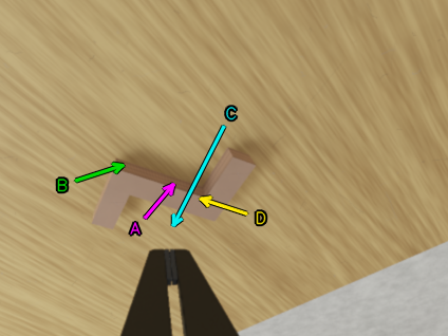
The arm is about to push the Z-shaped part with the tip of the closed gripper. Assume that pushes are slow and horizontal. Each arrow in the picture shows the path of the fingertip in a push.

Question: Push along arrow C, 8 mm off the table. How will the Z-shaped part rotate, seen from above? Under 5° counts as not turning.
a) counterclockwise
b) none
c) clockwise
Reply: c
